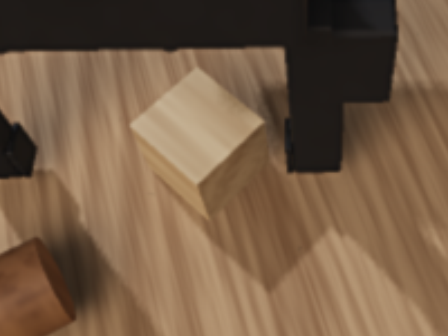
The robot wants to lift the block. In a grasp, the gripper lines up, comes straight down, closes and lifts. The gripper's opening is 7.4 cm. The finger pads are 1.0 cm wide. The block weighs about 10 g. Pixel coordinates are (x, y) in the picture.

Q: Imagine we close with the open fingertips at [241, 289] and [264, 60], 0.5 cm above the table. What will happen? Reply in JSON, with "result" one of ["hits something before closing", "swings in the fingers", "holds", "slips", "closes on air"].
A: {"result": "slips"}
